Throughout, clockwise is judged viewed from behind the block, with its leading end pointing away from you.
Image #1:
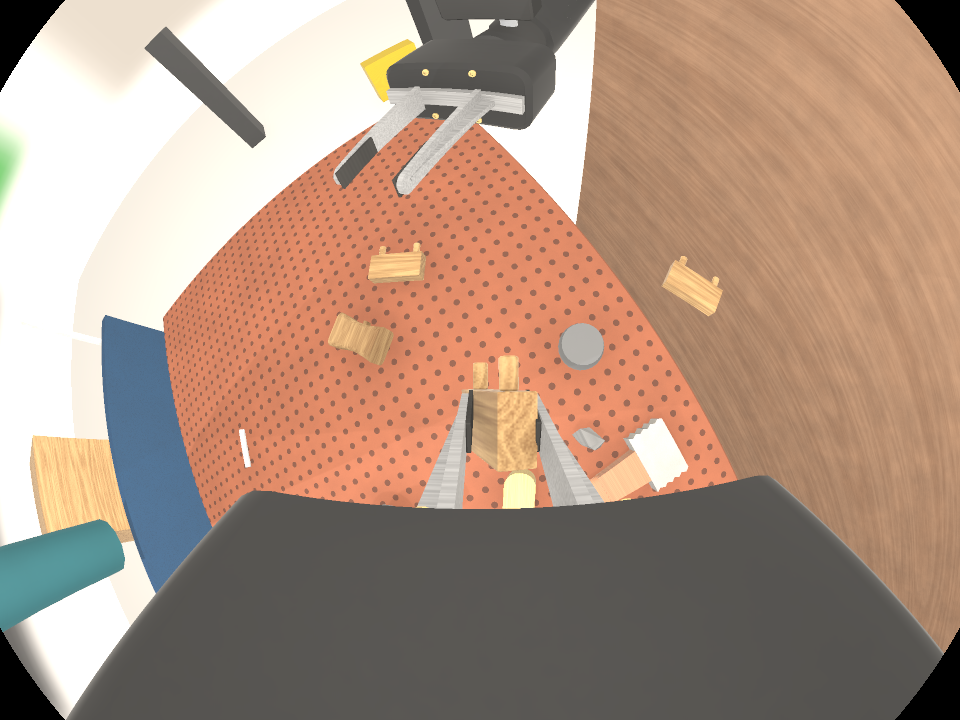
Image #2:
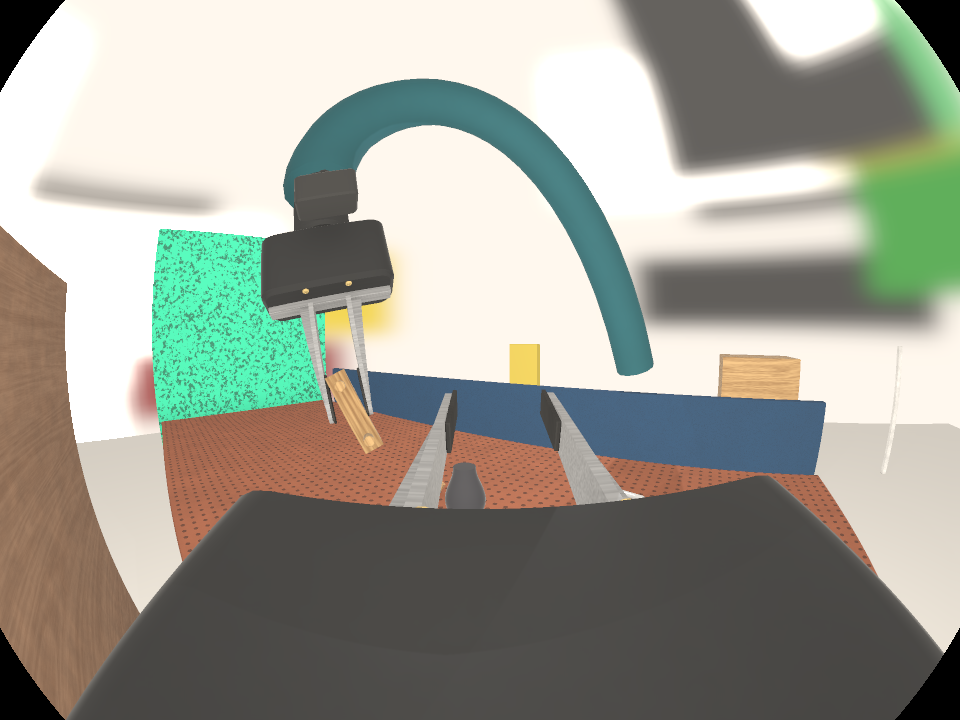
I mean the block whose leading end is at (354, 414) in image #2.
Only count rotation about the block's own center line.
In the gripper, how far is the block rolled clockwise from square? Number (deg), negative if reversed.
+15

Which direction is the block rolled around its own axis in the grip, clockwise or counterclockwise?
clockwise
